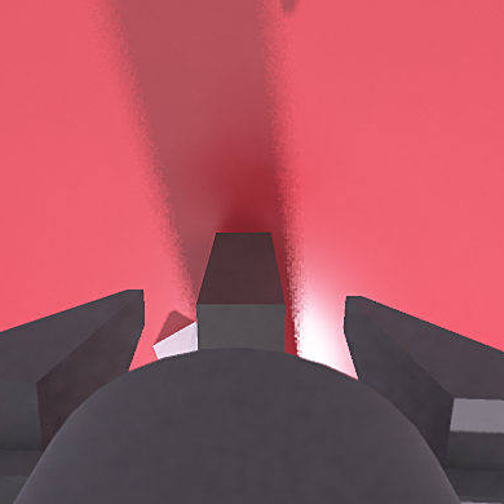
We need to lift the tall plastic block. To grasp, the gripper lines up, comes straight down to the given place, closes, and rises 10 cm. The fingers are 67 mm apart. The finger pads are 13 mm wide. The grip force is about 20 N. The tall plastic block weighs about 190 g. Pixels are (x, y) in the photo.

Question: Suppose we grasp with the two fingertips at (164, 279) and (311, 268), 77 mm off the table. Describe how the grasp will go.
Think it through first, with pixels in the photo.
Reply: Way in: clear.
The fingers overlap it by 27 mm from their tips.
Width at the pads: 35 mm
Once gripped, the pads press on it head-on.
Weight: about 190 g
Center of mass: (242, 311), 28 mm horizontally from the middle of where it's gripped
The pads can hold that.
Answer: It's held firmly, and lifts cleanly.
